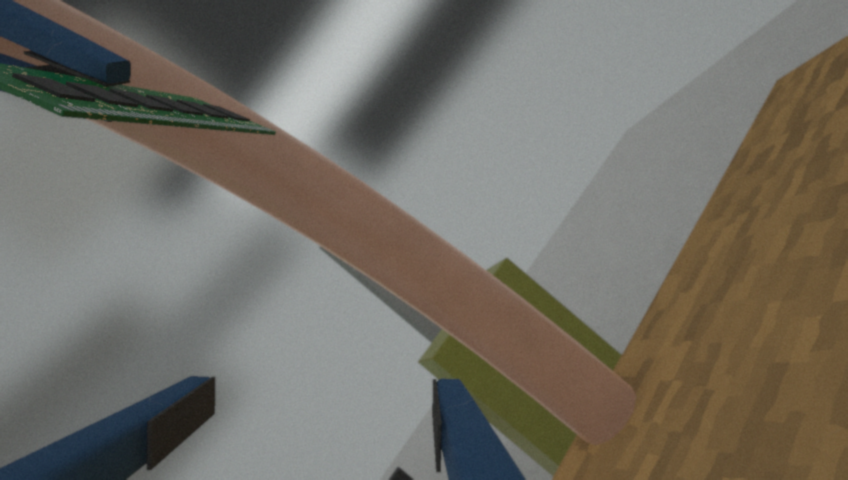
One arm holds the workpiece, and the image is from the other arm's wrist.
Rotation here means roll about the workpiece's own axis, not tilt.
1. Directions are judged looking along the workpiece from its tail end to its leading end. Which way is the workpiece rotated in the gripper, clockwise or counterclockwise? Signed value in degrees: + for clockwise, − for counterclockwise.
-16
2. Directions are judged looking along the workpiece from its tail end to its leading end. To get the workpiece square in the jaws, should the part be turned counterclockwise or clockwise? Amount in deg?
16 degrees clockwise
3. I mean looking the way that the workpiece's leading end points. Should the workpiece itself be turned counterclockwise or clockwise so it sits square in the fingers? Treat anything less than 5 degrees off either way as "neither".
Clockwise
